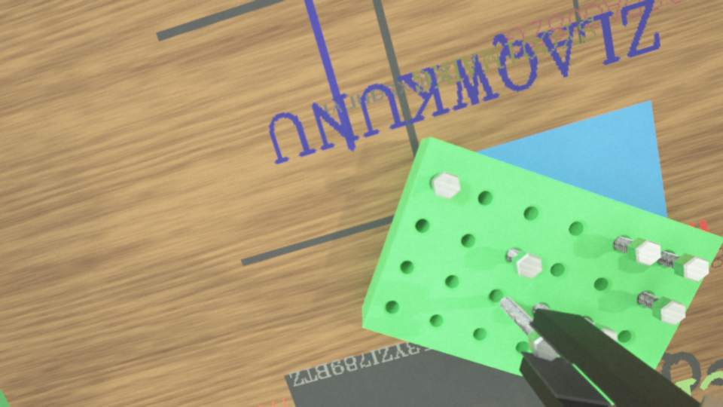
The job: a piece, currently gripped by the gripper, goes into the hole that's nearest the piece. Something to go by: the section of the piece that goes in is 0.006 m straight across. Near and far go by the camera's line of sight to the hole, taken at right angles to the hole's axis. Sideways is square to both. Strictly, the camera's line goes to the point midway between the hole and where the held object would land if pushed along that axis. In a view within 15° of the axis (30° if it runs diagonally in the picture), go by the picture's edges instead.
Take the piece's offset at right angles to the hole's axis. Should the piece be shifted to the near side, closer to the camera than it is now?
Yes
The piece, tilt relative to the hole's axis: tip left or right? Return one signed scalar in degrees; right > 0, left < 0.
0.0
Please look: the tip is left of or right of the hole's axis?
right
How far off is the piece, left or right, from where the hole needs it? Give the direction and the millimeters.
0.9 mm right
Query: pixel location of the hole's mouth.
(497, 296)
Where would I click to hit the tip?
(506, 303)
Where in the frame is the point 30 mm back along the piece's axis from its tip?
(548, 346)
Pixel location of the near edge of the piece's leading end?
(501, 298)
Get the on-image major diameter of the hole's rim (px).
15 px
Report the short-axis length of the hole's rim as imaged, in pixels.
13 px
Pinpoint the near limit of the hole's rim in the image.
(492, 291)
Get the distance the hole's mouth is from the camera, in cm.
15.3 cm
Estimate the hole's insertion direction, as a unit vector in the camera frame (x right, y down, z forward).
[0.00, -0.16, 0.99]
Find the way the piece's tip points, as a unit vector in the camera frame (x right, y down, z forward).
[0.00, -0.16, 0.99]
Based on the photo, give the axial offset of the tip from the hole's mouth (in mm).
3.2 mm
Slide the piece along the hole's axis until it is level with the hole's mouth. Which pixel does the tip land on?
(502, 299)
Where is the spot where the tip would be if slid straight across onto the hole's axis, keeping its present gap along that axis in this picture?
(500, 300)
